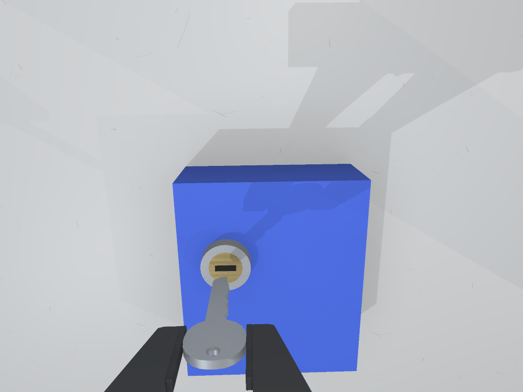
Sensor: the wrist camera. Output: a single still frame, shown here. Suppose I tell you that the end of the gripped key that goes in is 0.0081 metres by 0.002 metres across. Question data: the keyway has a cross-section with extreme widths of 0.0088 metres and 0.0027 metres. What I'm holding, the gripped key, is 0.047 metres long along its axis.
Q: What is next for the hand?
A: It's lined up and straight, so push it straight in.
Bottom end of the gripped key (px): [224, 279]
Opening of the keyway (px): [225, 268]
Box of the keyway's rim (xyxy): [214, 265, 236, 271]
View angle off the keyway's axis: 27.7°
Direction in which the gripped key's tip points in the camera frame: [-0.02, -0.29, 0.96]
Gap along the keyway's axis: 8.5 mm
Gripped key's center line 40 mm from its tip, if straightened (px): [215, 346]
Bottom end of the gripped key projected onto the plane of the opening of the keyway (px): [225, 268]
